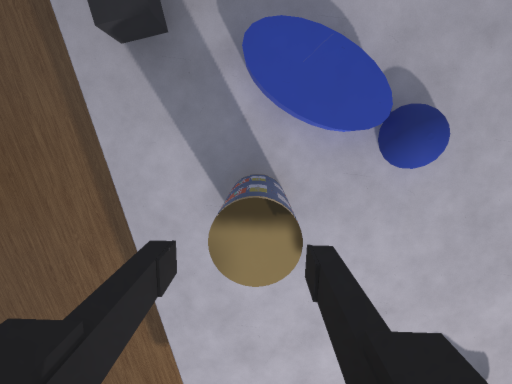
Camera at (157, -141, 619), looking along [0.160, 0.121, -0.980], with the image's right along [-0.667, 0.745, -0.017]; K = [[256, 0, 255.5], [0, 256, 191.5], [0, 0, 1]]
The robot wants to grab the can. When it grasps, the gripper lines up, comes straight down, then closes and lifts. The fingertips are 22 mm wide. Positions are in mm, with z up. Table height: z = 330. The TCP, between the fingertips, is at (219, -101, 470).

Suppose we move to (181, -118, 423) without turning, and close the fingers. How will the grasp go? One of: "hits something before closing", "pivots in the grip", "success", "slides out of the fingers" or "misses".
slides out of the fingers
